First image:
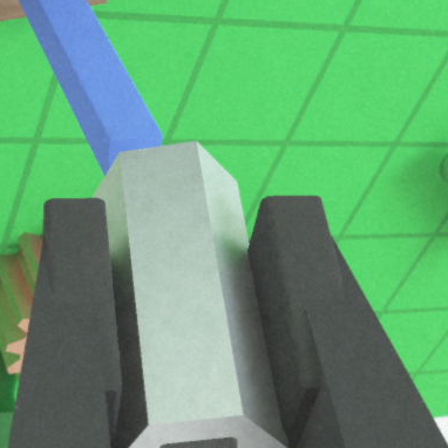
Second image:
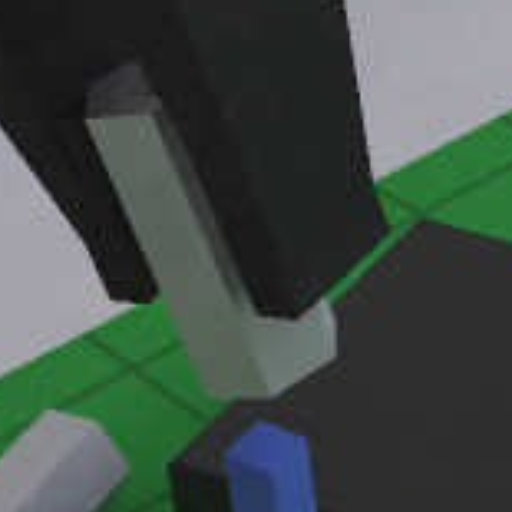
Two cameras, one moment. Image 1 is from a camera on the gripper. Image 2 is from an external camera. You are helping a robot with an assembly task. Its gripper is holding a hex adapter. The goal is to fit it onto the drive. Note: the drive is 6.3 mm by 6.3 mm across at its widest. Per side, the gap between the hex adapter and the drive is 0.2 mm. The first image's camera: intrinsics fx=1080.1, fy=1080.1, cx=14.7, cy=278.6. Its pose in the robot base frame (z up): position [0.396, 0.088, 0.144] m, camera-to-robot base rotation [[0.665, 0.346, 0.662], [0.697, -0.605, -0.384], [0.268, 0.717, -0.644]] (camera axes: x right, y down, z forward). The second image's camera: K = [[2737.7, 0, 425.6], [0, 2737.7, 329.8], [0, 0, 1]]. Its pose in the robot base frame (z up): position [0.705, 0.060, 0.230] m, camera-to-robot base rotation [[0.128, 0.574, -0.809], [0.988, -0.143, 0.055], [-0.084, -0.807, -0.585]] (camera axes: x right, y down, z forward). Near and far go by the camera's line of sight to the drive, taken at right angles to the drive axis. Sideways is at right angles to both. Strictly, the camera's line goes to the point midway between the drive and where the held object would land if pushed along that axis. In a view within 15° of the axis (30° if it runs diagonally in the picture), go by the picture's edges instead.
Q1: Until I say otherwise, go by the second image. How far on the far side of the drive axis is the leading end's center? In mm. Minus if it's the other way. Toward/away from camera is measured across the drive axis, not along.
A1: 2.4
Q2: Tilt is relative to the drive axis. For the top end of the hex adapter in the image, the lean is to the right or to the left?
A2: left
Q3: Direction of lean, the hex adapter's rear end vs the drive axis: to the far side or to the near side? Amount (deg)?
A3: 8 deg to the far side
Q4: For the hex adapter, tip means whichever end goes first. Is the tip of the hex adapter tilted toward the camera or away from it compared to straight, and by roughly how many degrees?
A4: Toward the camera, 8°
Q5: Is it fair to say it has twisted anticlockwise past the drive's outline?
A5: Yes
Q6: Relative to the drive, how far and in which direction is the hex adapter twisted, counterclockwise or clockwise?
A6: It's twisted 10° counterclockwise.
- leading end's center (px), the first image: (162, 189)
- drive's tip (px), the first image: (134, 158)
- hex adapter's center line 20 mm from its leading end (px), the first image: (183, 340)
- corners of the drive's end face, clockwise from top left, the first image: (109, 142), (162, 132), (157, 173), (106, 183)
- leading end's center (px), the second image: (272, 360)
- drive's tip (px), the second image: (265, 446)
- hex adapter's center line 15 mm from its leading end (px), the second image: (220, 236)
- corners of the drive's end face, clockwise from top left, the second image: (221, 453), (260, 420), (308, 438), (270, 472)
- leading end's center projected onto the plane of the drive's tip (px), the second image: (282, 428)
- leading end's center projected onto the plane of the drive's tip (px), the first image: (134, 137)
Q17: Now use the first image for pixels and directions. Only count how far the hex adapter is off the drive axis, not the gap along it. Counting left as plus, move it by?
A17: 1.1 mm
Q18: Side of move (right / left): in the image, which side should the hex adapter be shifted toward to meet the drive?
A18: Left
